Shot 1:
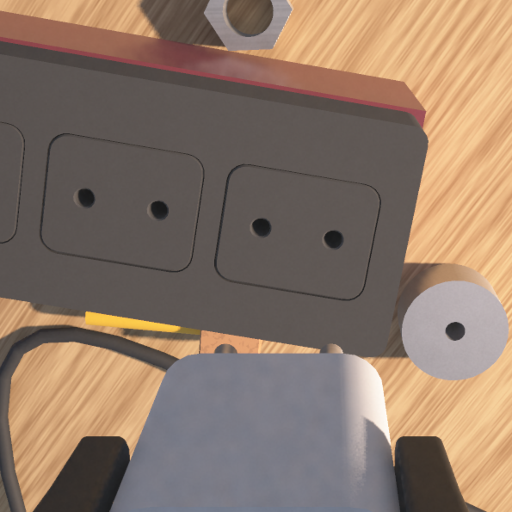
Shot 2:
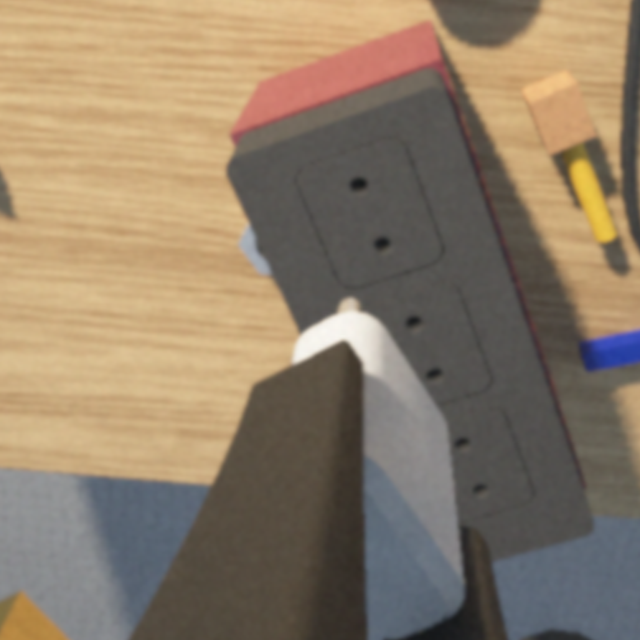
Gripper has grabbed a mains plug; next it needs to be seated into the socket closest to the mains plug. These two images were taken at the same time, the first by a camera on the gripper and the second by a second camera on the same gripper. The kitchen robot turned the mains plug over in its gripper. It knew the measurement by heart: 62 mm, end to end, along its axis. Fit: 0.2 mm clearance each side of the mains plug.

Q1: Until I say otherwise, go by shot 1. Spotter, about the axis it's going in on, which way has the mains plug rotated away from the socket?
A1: Counterclockwise
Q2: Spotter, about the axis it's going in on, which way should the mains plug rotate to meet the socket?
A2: Clockwise
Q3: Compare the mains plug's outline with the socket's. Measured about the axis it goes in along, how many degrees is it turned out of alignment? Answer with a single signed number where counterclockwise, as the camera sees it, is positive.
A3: +10 degrees
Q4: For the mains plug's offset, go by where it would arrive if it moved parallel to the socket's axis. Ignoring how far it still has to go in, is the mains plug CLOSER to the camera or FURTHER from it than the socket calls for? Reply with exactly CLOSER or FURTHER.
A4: FURTHER
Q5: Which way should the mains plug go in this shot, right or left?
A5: It should go right.
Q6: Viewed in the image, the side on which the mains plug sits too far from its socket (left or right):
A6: Left
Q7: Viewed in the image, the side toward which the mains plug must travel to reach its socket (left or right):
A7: Right
